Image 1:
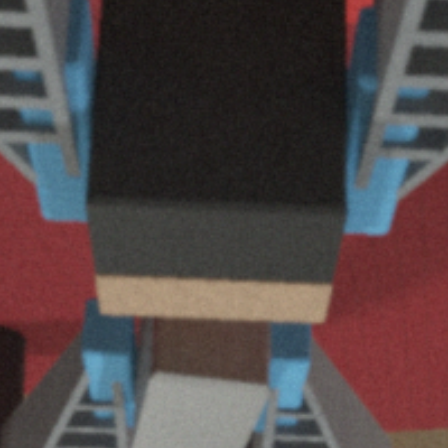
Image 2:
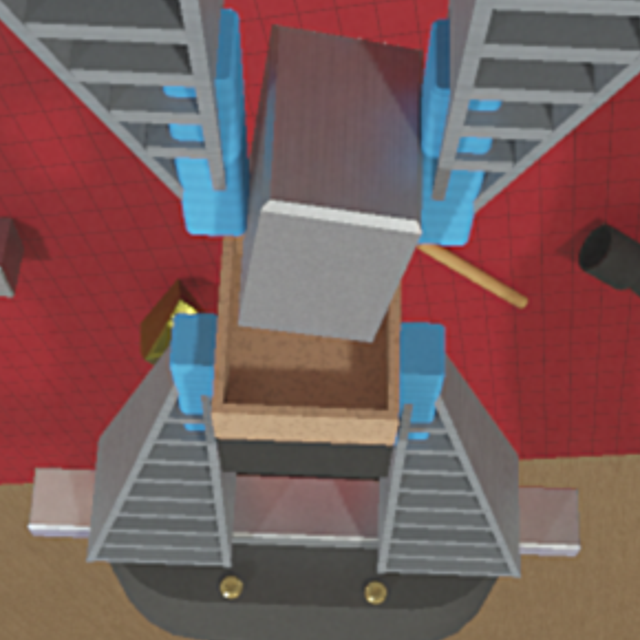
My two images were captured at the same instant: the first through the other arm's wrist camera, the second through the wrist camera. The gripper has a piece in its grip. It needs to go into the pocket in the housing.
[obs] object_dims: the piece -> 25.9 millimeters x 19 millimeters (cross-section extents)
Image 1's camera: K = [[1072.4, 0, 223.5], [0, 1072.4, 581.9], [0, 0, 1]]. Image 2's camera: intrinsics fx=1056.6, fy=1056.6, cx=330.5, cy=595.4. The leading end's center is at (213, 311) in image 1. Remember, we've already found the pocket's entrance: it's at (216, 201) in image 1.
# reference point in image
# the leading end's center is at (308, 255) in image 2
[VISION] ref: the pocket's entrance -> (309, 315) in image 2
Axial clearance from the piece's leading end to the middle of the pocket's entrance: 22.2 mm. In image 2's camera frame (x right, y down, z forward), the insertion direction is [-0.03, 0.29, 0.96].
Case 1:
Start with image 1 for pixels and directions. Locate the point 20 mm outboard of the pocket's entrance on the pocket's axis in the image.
(213, 281)
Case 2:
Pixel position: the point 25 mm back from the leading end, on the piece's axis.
(189, 387)
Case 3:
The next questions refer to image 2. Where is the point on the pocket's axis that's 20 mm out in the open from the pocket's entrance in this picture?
(310, 241)
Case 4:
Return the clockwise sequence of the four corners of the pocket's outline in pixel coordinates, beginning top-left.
(234, 224), (391, 231), (388, 410), (222, 403)
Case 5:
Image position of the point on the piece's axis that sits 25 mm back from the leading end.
(341, 141)
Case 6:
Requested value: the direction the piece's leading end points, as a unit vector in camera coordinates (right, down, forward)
[-0.18, 0.25, 0.95]
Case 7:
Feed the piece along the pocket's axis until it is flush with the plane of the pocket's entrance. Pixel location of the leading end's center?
(307, 336)
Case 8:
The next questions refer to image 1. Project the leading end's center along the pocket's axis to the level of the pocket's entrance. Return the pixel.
(217, 226)
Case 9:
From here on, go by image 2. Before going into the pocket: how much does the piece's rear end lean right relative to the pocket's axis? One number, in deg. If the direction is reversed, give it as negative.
9
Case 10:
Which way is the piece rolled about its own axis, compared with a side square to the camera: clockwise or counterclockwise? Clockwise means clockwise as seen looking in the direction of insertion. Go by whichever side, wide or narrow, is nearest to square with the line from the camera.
counterclockwise
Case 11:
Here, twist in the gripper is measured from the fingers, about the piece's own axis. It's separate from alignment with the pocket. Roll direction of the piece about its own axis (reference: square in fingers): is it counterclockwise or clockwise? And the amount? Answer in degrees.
0°
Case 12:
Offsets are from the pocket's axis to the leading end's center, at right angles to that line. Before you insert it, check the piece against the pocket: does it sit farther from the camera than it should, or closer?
Closer
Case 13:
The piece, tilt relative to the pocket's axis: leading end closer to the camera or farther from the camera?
farther
